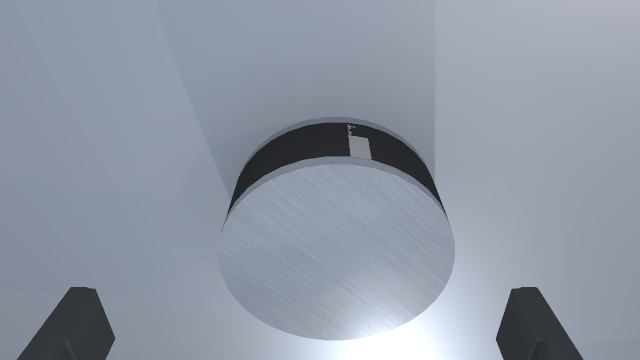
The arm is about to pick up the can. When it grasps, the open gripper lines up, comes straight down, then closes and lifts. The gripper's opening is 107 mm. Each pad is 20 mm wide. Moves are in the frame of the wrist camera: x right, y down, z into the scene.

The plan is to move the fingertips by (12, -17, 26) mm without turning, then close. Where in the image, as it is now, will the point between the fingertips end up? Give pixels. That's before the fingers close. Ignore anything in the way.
(343, 238)

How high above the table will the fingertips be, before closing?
41 mm

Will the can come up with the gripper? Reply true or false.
false

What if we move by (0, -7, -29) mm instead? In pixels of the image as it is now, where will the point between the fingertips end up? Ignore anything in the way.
(298, 321)

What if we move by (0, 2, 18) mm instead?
(305, 304)

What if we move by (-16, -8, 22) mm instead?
(254, 269)
